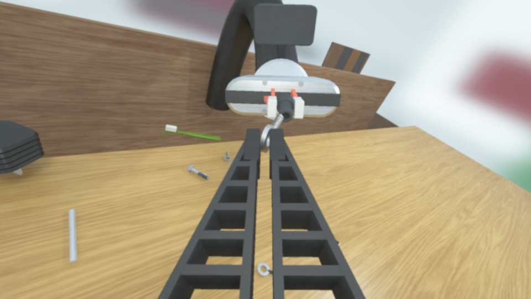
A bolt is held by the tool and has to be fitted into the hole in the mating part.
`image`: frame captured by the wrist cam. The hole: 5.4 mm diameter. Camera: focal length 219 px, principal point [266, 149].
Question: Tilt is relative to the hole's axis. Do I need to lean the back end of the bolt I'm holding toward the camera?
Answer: Yes.
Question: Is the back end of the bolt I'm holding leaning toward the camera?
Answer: No.
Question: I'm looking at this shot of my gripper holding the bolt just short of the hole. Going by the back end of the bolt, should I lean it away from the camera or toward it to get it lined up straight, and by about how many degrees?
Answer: Toward the camera, 6°
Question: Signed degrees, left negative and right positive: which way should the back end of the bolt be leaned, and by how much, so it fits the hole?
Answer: +21°
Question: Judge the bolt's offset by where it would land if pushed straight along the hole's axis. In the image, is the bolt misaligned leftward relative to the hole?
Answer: Yes
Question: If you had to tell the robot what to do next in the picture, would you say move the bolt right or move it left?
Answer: I'd say move it right.
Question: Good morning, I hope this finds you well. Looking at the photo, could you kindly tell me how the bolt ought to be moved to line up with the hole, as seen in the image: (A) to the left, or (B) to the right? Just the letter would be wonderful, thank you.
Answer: B
